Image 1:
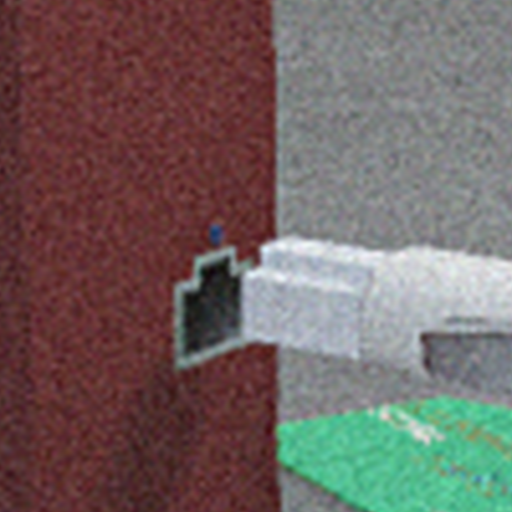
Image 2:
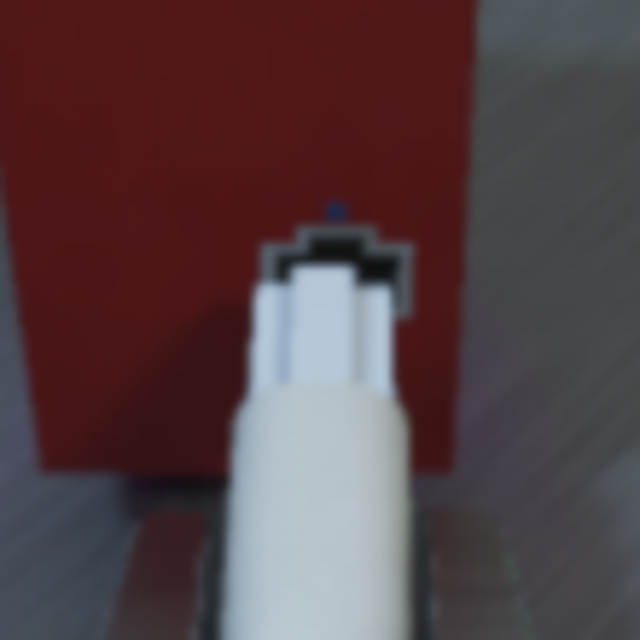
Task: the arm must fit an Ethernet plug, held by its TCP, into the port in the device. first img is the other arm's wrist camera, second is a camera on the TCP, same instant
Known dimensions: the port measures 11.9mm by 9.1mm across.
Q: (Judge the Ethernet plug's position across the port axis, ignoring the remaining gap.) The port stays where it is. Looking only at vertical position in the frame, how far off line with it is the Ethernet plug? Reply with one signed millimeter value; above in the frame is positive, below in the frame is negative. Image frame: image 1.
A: +2.9 mm

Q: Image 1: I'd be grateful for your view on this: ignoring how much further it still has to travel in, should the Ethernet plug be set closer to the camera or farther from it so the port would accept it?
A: farther

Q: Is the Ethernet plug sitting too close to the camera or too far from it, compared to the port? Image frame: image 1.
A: Too close

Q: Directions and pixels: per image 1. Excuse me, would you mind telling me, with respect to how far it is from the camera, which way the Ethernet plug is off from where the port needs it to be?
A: Too near the camera
